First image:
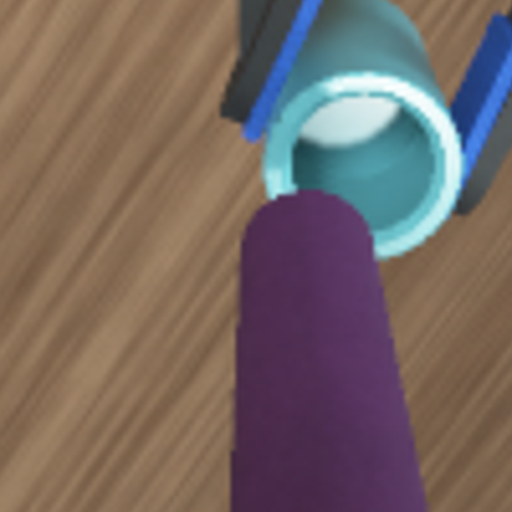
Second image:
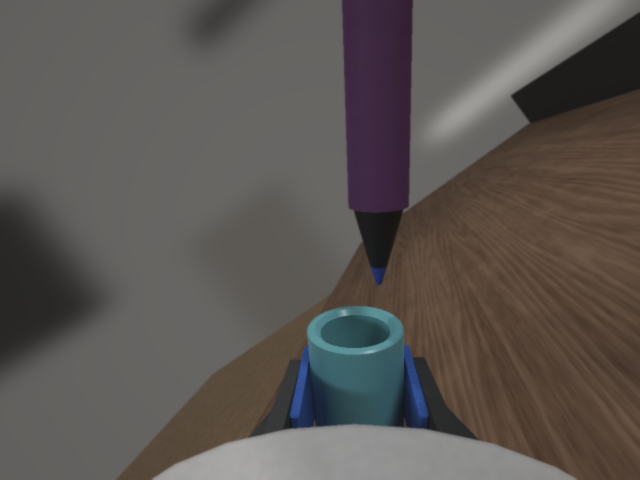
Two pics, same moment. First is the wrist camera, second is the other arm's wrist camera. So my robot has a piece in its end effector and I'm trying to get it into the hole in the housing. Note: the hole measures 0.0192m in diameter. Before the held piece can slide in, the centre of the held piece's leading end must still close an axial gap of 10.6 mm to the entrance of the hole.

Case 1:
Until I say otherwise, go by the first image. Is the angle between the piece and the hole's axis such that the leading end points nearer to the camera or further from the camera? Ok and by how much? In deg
2° further
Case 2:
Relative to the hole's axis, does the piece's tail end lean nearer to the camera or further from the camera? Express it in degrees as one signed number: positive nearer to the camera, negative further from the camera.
2
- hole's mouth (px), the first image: (363, 168)
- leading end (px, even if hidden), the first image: (303, 199)
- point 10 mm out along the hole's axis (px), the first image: (367, 192)
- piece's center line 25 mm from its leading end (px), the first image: (308, 262)
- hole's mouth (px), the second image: (354, 326)
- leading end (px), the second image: (378, 283)
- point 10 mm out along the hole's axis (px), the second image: (353, 292)
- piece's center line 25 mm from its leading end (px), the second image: (378, 194)
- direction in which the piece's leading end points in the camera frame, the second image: [0.05, 0.96, 0.28]
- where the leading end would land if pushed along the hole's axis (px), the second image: (379, 318)
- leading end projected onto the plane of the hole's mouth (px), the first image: (301, 174)
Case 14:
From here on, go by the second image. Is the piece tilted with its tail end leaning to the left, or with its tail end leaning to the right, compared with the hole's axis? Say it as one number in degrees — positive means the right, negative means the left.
1
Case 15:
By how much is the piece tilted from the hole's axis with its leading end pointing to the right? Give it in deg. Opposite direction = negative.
-1
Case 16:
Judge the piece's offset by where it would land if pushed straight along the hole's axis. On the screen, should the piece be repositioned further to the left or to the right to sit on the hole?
It should be repositioned further to the left.
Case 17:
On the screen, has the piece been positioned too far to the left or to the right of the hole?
It has been positioned too far to the right.
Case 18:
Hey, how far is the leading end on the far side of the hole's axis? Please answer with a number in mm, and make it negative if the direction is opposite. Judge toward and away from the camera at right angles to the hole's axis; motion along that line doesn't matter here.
4
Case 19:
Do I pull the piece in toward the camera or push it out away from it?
Pull it in toward the camera, 4 mm.
